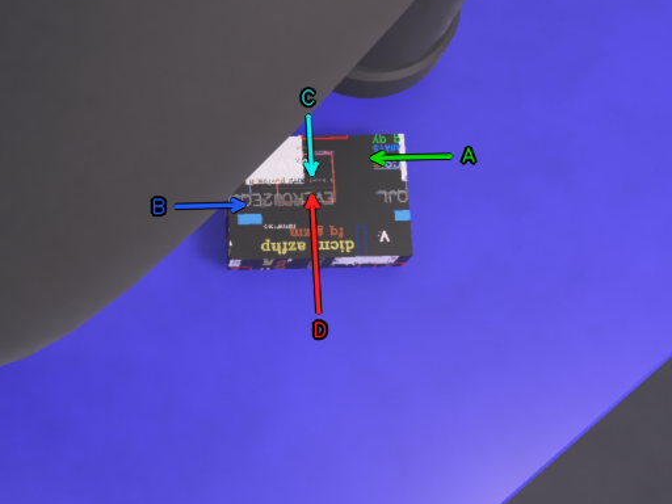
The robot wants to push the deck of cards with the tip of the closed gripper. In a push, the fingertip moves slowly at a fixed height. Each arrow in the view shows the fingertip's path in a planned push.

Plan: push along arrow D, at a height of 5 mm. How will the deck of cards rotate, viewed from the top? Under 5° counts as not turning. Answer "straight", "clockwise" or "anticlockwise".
straight
